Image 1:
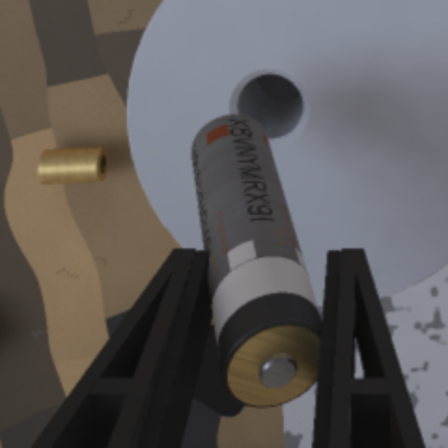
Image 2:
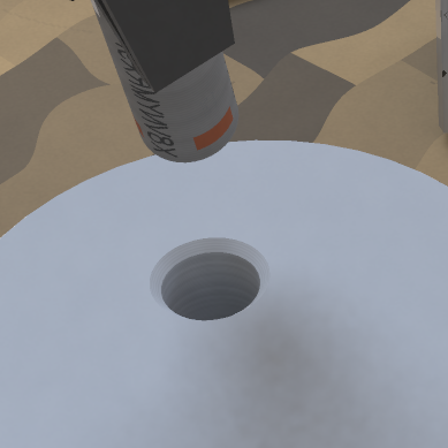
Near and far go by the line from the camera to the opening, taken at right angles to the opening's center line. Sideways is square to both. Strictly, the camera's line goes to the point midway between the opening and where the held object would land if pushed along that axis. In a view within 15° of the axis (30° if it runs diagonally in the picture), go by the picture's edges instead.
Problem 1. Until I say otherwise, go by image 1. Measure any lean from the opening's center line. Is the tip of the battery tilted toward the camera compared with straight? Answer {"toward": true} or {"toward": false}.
{"toward": true}

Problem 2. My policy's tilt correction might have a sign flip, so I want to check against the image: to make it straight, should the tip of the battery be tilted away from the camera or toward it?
The tip should be tilted away from the camera.

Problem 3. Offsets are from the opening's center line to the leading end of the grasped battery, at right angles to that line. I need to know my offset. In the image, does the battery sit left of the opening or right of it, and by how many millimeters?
Left of it, 4.3 mm

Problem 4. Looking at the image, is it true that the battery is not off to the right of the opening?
Yes

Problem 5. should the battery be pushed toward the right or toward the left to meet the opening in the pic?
toward the right

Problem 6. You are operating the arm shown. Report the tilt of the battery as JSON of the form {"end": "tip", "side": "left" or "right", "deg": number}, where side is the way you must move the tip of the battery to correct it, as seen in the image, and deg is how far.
{"end": "tip", "side": "right", "deg": 20.9}

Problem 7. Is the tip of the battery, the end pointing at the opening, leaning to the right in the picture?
No
